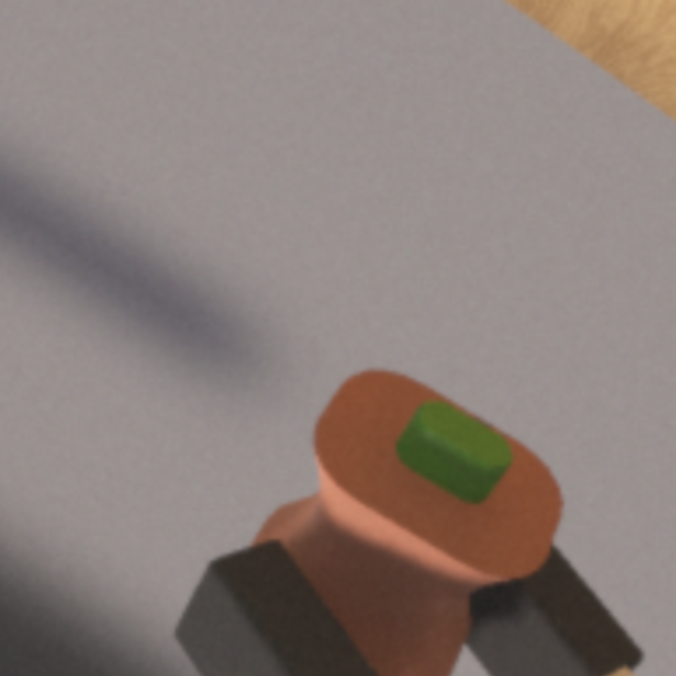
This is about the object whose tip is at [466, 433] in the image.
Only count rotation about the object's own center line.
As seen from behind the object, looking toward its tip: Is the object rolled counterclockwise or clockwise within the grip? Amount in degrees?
clockwise, 31°
